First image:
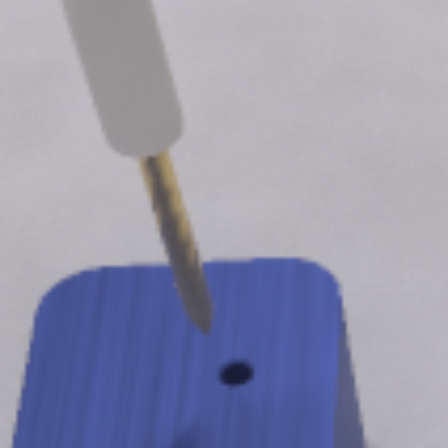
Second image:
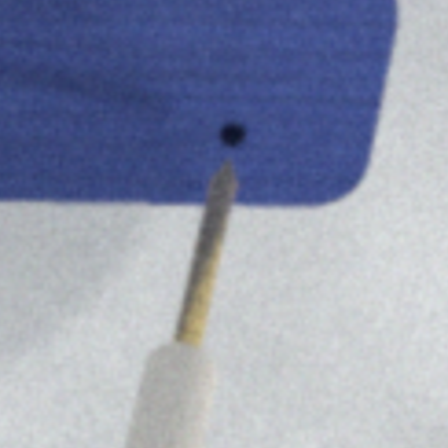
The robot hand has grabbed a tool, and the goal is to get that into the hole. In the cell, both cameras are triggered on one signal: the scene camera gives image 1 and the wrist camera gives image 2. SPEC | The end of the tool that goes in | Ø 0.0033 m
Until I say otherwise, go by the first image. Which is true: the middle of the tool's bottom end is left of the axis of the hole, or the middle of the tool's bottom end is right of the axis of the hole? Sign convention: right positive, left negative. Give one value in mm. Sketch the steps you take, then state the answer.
Tip at (206, 334), hole at (235, 372)
Gap along the axis ≈ 7.7 mm
Pushed straight in, it lands at (217, 380)
Its miss has a component of 19.9 px left
Scale that way ≈ 8.79 px/mm
Offset = 19.9 / 8.79 = 2.3 mm
Final answer: -2.3
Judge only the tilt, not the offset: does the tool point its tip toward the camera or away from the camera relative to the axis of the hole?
away
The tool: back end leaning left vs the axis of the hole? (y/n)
yes
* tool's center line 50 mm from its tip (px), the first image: (121, 48)
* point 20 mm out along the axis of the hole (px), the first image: (208, 246)
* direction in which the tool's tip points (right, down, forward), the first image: [0.03, 0.54, 0.84]
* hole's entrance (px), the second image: (232, 136)
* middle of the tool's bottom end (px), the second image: (228, 159)
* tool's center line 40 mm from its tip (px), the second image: (178, 381)
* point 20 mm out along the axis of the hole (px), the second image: (242, 235)
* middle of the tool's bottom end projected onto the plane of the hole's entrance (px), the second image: (225, 123)
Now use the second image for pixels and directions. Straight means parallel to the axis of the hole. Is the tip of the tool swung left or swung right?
It's swung right.
